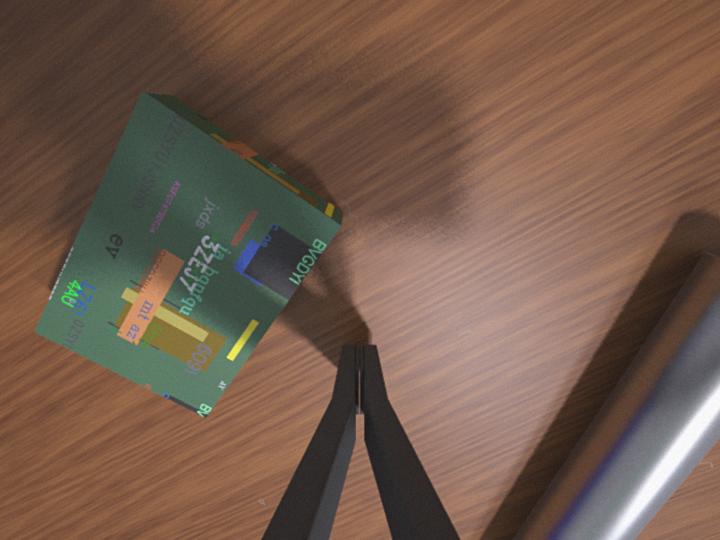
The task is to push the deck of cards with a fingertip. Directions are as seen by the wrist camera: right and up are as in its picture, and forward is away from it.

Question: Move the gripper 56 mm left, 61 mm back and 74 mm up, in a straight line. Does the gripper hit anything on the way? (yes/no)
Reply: yes
